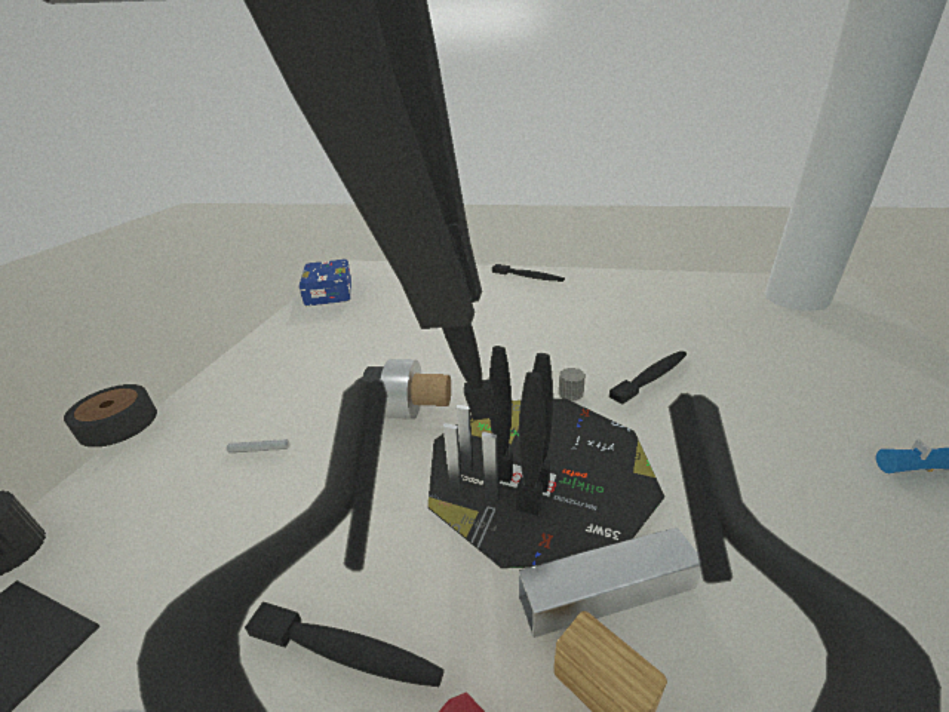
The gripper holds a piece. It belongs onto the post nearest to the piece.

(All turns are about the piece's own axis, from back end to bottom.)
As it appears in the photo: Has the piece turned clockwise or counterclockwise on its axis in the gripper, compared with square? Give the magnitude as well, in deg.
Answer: 9° counterclockwise
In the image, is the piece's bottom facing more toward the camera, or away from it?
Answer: away
